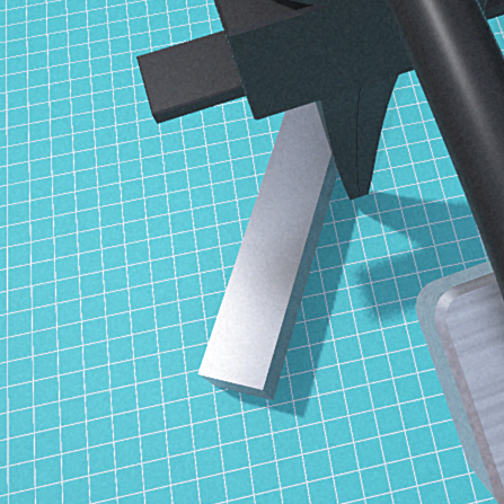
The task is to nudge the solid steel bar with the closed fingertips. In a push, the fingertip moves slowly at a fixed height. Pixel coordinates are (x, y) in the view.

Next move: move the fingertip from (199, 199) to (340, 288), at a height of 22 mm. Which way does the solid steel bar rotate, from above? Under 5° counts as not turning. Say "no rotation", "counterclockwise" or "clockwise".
counterclockwise
